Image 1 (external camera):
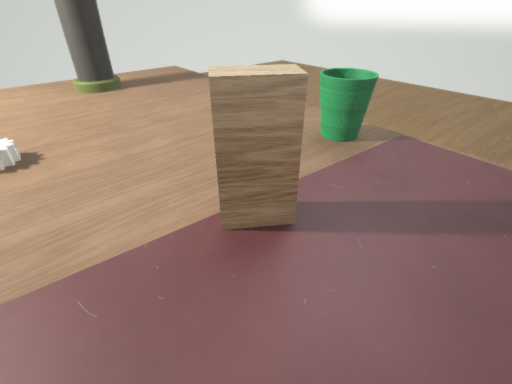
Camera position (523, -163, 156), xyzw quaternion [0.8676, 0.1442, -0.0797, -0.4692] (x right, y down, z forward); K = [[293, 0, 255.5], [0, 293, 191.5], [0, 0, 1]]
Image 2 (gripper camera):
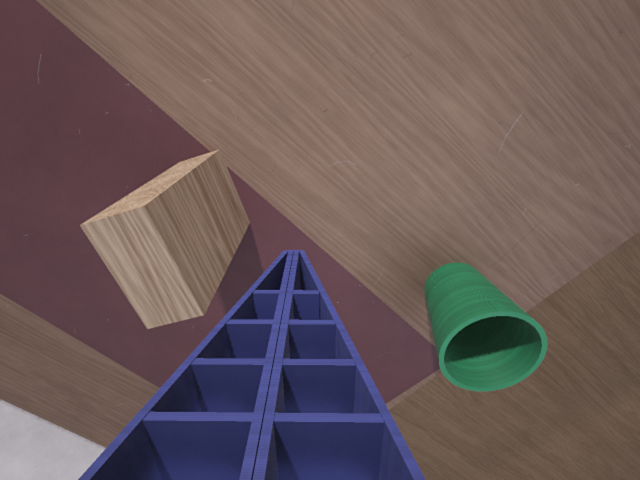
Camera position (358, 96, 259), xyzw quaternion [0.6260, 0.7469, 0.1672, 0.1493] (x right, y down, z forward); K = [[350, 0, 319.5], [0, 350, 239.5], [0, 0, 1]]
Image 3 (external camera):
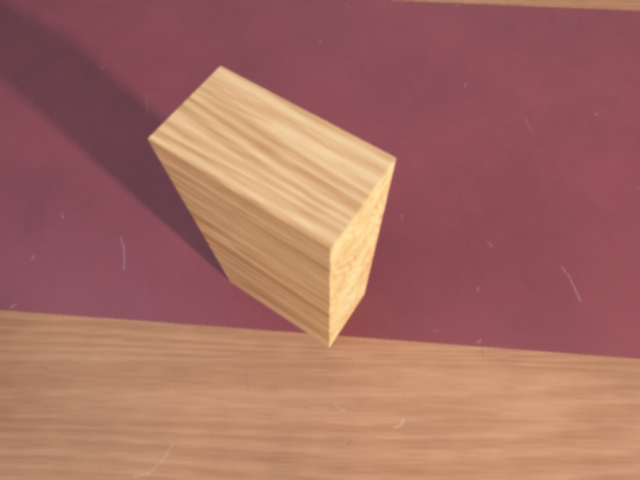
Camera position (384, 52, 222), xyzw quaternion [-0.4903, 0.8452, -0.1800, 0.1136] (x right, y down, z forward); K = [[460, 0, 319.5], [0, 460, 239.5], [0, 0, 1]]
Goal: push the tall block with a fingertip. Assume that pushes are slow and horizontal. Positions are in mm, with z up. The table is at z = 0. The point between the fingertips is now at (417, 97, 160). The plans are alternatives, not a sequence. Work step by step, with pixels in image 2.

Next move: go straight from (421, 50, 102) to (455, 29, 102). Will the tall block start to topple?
Center of mass: (189, 223)
Path: (205, 198) to (162, 253)
The push is 102 mm up, and the edge of the base is 19 mm past the center of mass.
Tipping takes table friction over about 0.2, and most tables have more.
Answer: Yes.

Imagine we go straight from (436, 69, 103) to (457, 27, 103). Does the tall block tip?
Center of mass: (189, 223)
Path: (242, 234) to (157, 257)
The push is 103 mm up, and the edge of the base is 16 mm past the center of mass.
Tipping takes table friction over about 0.2, and most tables have more.
Answer: Yes.

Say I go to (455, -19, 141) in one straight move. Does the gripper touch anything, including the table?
Path of the gripper's tip: (294, 269) to (0, 280)
Height above the table: 160 mm to 141 mm
Nothing is in the way.
Answer: No

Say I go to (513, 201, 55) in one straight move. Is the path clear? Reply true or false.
Path of the gripper's tip: (294, 269) to (428, 329)
Height above the table: 160 mm to 55 mm
After 161 mm, a finger hits the cup at (440, 351).
Answer: false
